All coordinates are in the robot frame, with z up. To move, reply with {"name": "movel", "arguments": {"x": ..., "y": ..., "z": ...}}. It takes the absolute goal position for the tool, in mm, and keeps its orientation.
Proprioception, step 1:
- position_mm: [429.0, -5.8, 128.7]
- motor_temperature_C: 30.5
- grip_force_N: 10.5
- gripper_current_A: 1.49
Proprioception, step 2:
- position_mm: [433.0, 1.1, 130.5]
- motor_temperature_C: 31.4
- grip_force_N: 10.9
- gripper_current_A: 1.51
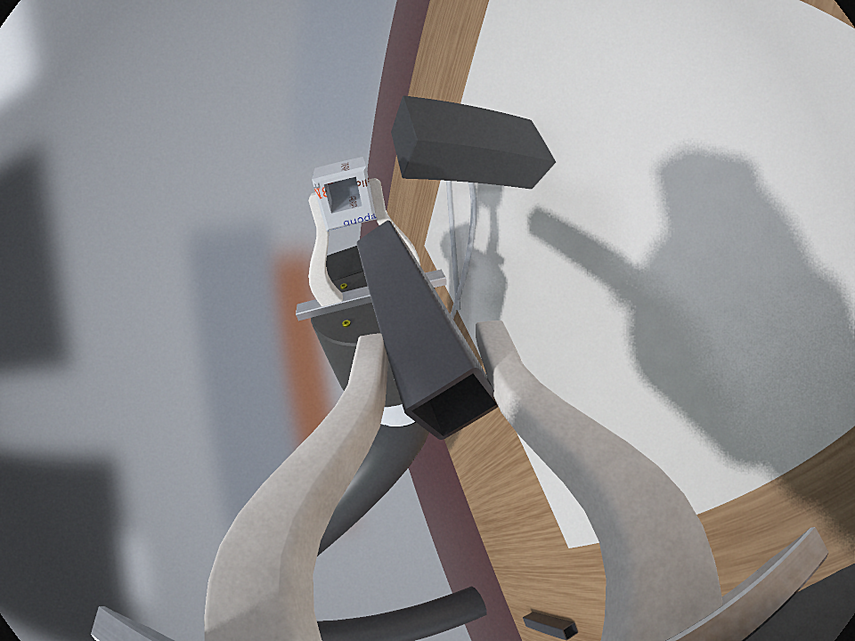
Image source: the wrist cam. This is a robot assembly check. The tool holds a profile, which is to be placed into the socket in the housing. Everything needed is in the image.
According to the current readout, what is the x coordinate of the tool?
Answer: 433.0

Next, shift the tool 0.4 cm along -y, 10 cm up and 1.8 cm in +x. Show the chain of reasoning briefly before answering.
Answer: Now at [433.0, 1.1, 130.5]
Move by [18.0, -4.0, 100.0]
x: 433.0 + 18.0 = 451.0
y: 1.1 - 4.0 = -2.9
z: 130.5 + 100.0 = 230.5
Final answer: {"name": "movel", "arguments": {"x": 451.0, "y": -2.9, "z": 230.5}}

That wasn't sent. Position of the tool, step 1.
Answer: [429.0, -5.8, 128.7]
